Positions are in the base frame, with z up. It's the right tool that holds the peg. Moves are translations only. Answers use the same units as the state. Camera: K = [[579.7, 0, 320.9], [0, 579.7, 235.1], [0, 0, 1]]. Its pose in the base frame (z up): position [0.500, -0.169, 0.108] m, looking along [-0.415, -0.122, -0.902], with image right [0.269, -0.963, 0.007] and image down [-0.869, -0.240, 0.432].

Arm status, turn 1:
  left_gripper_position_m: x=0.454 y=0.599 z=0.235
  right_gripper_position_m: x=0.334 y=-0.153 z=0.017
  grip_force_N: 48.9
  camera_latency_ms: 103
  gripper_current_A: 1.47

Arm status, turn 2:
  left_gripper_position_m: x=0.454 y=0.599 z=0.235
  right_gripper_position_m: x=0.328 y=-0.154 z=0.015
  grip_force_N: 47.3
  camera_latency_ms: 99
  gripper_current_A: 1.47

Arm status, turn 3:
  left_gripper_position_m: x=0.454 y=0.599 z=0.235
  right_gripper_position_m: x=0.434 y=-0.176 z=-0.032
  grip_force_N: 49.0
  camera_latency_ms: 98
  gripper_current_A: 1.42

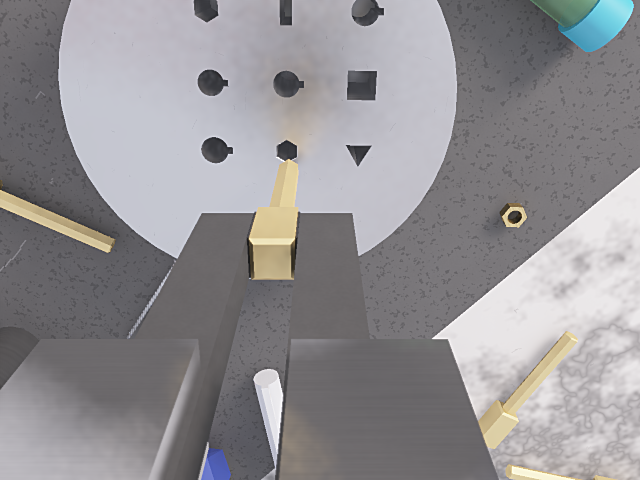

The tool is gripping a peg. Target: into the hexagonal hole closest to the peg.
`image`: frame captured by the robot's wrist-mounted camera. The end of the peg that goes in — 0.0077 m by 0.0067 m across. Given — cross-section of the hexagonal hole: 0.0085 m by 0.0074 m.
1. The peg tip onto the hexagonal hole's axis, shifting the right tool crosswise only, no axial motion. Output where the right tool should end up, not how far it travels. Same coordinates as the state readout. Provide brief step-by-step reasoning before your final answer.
Now at x=0.434 y=-0.176 z=-0.032
Move by x=0.004 y=0.002 z=0.000
x: 0.434 + 0.004 = 0.438
y: -0.176 + 0.002 = -0.174
z: -0.032 + 0.000 = -0.032
Answer: x=0.438 y=-0.174 z=-0.032
